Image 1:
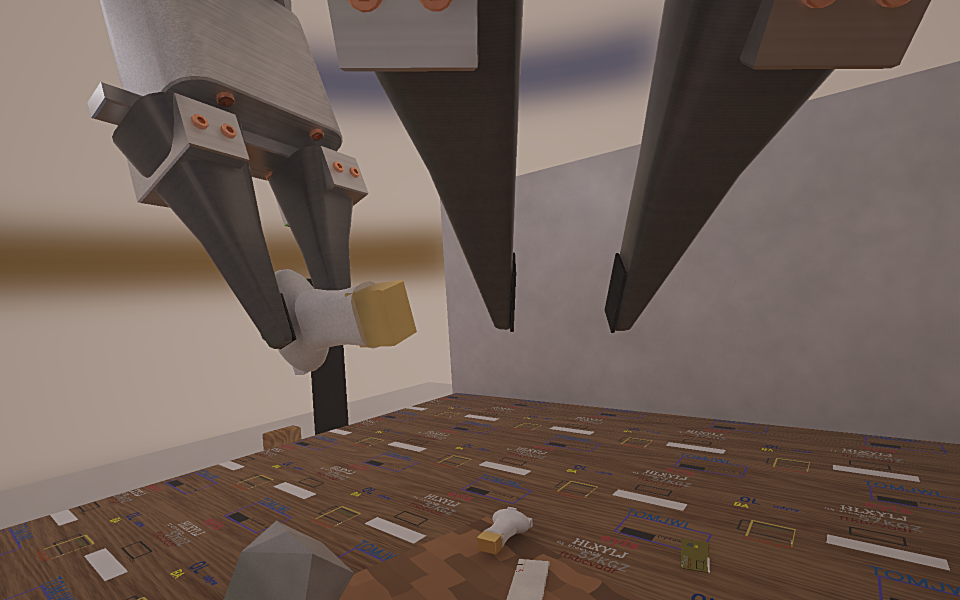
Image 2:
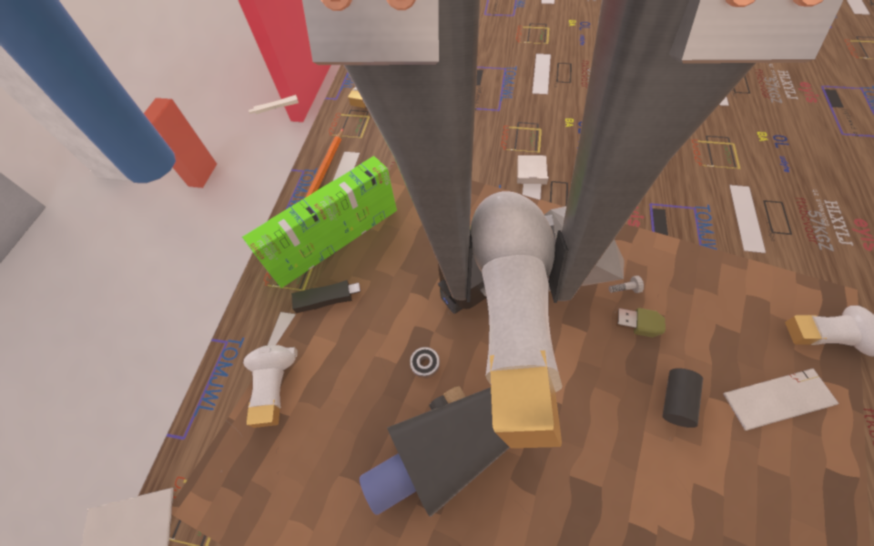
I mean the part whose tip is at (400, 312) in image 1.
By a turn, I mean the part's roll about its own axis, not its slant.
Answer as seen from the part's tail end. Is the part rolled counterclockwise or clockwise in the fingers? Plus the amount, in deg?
17 degrees clockwise

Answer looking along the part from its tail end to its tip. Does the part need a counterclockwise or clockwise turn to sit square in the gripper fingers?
counterclockwise

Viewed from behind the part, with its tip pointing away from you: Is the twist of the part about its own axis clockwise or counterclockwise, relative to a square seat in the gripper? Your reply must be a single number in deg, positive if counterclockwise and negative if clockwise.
-17

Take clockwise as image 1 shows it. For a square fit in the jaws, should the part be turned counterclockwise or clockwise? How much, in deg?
17 degrees clockwise
